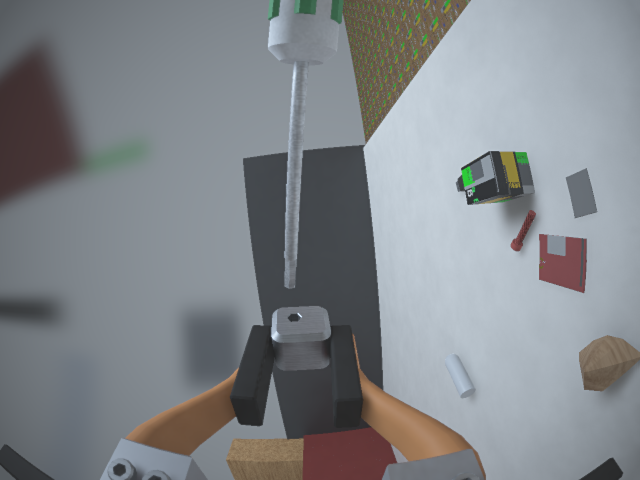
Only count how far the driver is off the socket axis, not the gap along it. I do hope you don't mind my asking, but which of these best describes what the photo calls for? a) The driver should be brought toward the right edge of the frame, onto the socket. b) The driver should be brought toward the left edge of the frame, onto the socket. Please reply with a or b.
a
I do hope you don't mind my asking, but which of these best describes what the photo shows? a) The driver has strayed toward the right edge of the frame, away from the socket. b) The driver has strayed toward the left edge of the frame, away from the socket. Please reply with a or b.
b
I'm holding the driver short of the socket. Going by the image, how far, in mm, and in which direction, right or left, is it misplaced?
0.7 mm, left
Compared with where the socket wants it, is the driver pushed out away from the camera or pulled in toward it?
Pushed out
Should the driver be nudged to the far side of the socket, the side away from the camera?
No
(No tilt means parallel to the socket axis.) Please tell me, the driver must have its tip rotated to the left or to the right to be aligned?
To the right.
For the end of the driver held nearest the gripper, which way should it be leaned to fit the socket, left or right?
left
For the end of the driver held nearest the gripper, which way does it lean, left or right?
right
